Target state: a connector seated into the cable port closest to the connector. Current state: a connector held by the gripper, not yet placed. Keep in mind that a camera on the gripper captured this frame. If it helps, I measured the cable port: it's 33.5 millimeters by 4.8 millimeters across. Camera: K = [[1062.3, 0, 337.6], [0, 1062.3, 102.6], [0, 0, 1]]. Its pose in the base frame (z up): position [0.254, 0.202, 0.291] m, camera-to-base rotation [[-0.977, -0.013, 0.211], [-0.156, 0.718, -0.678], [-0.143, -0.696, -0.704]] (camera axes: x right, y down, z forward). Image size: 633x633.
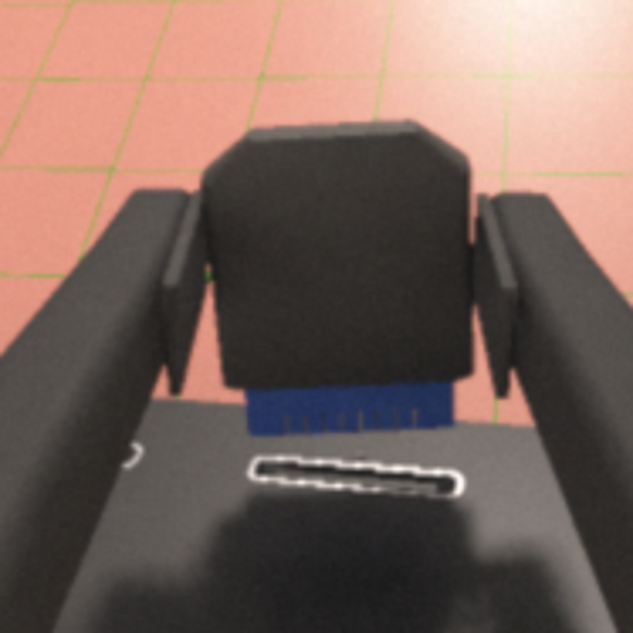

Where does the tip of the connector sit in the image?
(351, 425)
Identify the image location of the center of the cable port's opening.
(354, 476)
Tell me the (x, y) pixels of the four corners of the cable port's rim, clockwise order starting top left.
(258, 458), (460, 475), (457, 495), (250, 476)
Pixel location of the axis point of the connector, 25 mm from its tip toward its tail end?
(342, 285)
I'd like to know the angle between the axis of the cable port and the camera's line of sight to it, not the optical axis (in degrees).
52°
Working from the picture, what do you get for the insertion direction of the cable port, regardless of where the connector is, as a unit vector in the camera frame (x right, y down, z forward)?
[0.06, 0.94, 0.33]
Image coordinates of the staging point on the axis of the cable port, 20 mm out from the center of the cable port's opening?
(347, 368)
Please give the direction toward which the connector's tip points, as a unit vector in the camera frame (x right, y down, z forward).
[0.06, 0.94, 0.33]
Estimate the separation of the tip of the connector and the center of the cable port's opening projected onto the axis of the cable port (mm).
8.9 mm
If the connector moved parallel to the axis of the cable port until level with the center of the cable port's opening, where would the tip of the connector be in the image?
(354, 471)
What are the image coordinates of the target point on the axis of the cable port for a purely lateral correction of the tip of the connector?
(351, 429)
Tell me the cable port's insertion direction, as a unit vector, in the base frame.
[0.00, 0.45, -0.89]
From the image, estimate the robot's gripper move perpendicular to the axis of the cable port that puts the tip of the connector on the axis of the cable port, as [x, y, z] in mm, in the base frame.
[-0.1, 1.0, 0.5]
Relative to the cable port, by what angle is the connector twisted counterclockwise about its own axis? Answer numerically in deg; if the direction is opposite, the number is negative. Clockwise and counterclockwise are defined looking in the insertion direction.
11
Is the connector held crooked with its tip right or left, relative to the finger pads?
Right
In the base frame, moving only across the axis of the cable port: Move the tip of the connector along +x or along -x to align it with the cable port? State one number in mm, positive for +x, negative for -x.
-0.1
